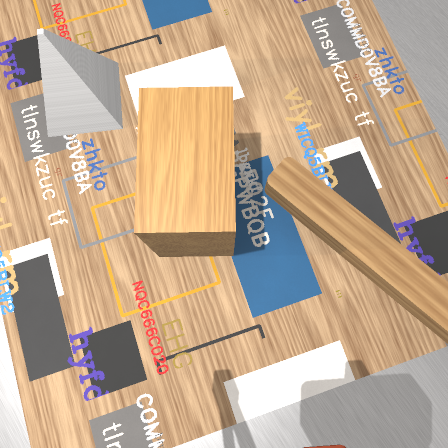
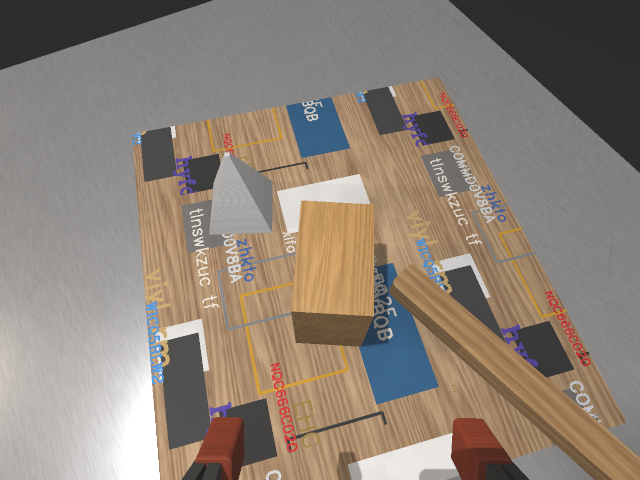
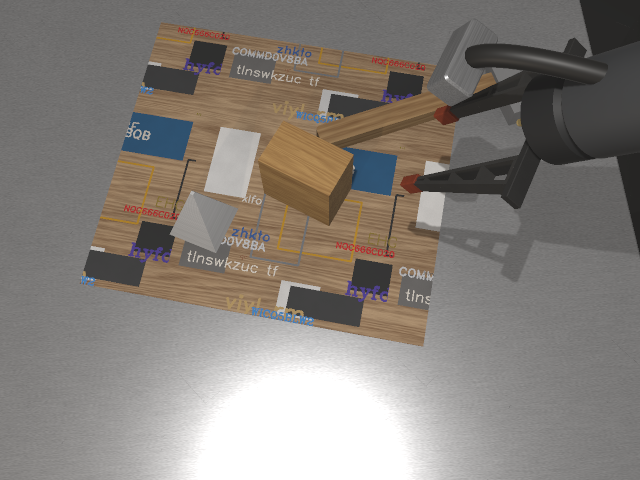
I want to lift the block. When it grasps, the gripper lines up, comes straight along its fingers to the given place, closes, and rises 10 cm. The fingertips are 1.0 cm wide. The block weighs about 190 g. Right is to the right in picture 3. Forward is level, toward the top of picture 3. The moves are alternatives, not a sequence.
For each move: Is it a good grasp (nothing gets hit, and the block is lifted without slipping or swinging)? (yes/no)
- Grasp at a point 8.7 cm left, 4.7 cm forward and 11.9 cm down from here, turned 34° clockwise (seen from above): no
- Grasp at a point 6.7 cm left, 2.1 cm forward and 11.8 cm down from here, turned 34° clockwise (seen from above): no
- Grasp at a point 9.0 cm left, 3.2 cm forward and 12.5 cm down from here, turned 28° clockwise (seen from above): no
